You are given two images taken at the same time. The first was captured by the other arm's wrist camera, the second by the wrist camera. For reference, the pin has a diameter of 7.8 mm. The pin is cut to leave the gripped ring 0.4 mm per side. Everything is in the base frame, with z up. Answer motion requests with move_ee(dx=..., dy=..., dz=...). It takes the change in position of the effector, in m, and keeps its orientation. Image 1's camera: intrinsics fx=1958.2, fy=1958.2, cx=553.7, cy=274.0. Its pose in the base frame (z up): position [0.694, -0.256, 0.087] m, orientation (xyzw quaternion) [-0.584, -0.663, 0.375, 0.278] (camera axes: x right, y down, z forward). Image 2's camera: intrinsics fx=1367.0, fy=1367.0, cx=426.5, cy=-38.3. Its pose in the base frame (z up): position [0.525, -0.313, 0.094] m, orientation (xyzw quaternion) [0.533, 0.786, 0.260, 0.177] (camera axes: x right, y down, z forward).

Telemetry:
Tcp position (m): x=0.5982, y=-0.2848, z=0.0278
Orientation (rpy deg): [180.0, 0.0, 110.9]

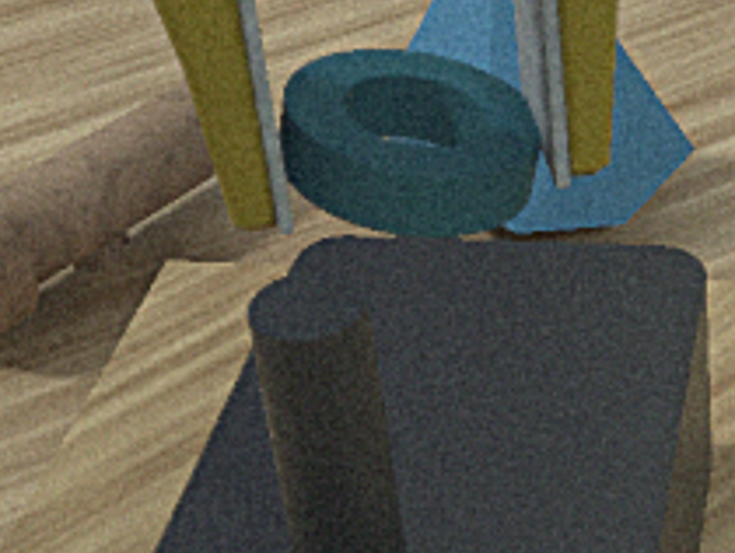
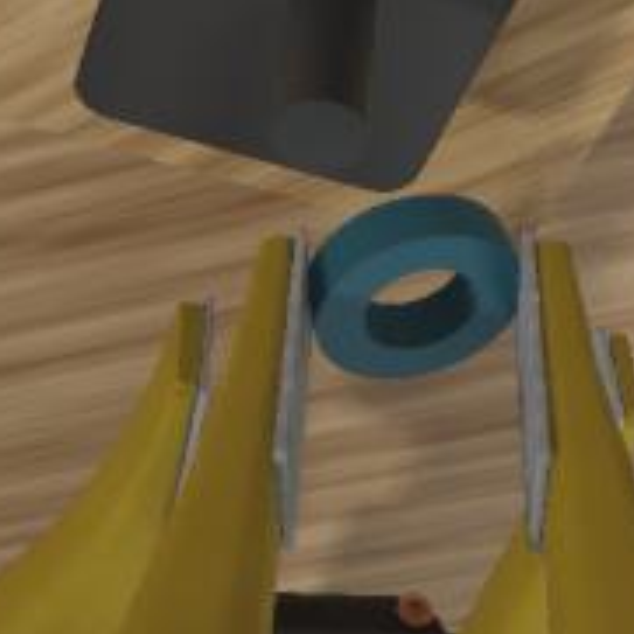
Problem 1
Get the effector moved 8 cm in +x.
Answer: move_ee(dx=0.0800, dy=0.0000, dz=0.0000)
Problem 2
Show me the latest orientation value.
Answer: [180.0, 0.0, 110.9]
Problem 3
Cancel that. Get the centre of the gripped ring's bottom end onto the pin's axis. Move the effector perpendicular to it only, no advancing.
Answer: move_ee(dx=-0.0002, dy=-0.0076, dz=0.0000)
